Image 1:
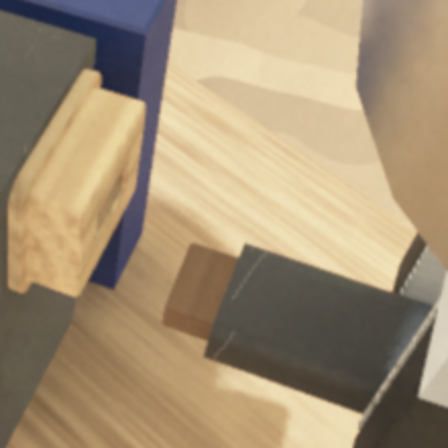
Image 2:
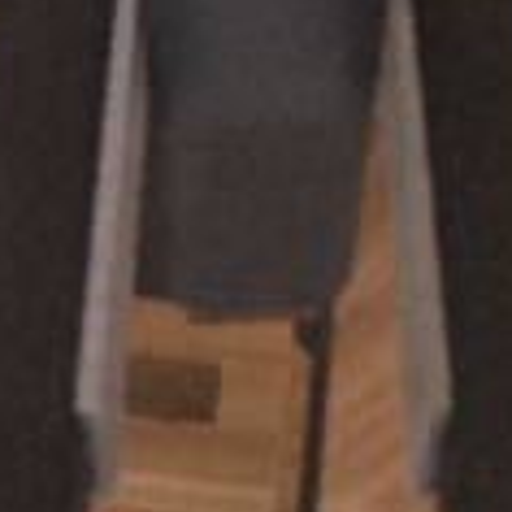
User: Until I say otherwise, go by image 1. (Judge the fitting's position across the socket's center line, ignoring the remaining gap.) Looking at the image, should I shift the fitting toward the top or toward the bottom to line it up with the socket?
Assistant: Shift it toward the top of the image.
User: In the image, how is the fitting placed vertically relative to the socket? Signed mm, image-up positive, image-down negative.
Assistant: -8 mm
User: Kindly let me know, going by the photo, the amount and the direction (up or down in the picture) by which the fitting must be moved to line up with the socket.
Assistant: Up, 8 mm
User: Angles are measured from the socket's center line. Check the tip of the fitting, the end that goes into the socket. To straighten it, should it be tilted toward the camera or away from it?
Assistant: Away from it
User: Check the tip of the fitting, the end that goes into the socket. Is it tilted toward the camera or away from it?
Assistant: Toward the camera
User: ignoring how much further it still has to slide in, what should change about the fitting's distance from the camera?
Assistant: make it farther
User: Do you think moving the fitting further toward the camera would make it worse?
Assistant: Yes
